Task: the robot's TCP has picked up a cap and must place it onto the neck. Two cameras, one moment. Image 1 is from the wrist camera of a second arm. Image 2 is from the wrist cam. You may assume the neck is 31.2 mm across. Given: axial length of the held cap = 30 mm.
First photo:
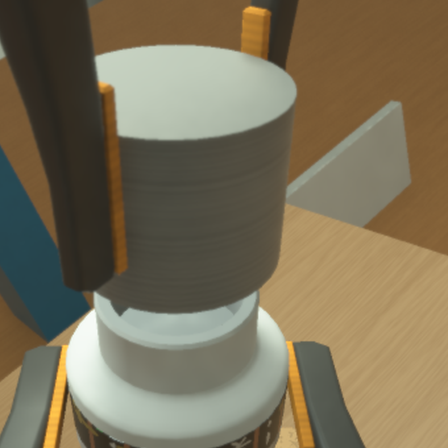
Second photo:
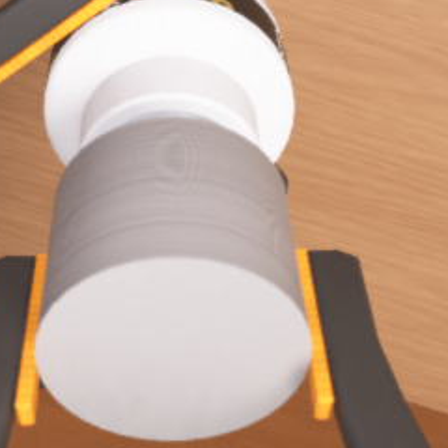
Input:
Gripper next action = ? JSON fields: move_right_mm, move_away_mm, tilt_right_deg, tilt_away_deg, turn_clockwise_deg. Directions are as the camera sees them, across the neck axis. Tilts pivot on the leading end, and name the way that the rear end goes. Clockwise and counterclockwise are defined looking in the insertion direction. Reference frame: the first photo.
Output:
{"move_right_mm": 0.0, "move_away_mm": 0.0, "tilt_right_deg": 0, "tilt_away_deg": 0, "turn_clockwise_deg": 0}
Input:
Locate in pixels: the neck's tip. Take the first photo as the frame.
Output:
(176, 289)
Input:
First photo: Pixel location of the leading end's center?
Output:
(176, 247)
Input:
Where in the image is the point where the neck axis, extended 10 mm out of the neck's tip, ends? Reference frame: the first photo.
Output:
(176, 246)
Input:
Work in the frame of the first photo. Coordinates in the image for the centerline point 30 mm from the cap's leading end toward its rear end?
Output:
(173, 85)
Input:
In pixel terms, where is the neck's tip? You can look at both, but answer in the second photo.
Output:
(170, 172)
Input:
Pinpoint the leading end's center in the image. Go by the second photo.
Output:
(170, 210)
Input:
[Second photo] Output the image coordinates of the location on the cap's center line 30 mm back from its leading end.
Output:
(173, 357)
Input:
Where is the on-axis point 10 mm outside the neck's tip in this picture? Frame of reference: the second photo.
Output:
(170, 212)
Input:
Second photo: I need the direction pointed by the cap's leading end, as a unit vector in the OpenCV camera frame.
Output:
[-0.02, -0.63, 0.78]
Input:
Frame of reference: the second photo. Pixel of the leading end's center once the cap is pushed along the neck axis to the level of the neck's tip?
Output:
(170, 172)
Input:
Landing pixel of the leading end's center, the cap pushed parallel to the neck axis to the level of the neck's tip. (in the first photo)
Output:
(176, 289)
